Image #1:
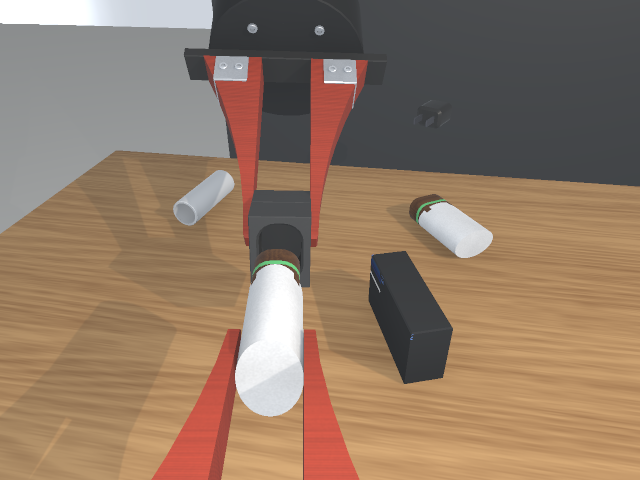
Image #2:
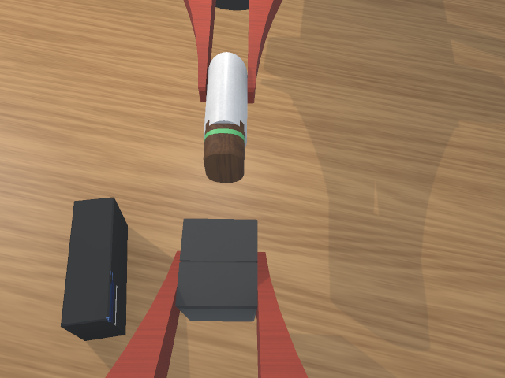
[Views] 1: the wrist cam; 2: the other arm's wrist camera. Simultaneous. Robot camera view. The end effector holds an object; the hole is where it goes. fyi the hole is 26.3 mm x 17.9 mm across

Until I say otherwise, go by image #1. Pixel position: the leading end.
[277, 277]
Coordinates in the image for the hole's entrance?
[280, 253]
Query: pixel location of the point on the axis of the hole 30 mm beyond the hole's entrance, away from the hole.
[276, 293]
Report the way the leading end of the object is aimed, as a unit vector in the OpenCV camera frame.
[-0.04, -0.47, 0.88]
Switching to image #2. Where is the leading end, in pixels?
[224, 169]
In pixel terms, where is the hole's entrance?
[222, 234]
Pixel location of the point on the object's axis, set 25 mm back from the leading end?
[226, 120]
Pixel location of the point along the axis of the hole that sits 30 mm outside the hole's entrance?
[225, 168]
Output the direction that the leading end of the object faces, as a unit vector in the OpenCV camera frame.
[0.00, 0.89, -0.46]
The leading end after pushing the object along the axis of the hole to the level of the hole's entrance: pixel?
[221, 230]
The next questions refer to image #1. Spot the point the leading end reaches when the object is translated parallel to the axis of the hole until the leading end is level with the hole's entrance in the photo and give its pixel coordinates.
[280, 243]
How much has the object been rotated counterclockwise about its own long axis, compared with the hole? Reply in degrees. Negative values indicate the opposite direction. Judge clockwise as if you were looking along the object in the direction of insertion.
0
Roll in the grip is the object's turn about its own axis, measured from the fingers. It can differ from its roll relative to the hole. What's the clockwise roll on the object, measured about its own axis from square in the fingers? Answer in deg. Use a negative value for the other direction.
0
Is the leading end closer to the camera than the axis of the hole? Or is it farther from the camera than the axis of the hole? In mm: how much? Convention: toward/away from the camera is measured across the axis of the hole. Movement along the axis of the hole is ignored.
5.0 mm closer
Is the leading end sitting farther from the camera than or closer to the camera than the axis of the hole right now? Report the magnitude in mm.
5.0 mm closer
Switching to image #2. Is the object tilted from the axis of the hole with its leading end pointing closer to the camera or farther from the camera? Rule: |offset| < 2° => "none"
none
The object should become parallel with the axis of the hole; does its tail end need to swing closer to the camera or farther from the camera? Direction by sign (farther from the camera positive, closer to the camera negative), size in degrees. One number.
-1
